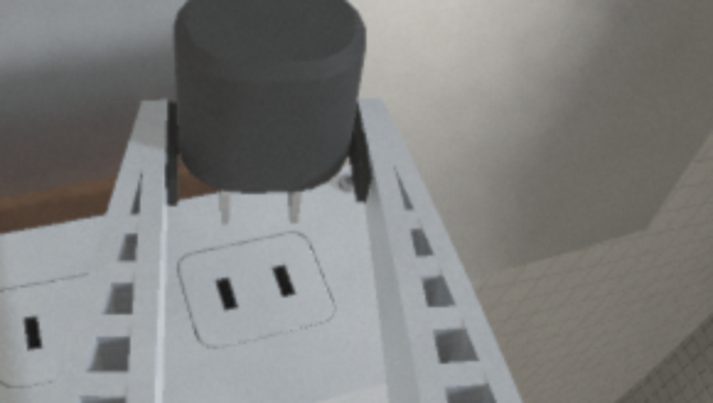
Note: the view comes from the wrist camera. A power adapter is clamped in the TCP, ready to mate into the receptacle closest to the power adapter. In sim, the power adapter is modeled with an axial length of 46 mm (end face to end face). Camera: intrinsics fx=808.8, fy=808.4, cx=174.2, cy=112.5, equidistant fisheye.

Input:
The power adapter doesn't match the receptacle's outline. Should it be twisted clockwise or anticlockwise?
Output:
anticlockwise
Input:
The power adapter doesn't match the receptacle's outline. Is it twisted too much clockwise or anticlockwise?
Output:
clockwise
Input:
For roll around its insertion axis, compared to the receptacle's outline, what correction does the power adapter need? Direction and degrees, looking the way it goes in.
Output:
Counterclockwise 14°
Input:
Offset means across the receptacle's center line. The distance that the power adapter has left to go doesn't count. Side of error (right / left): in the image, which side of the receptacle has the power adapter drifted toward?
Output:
Left
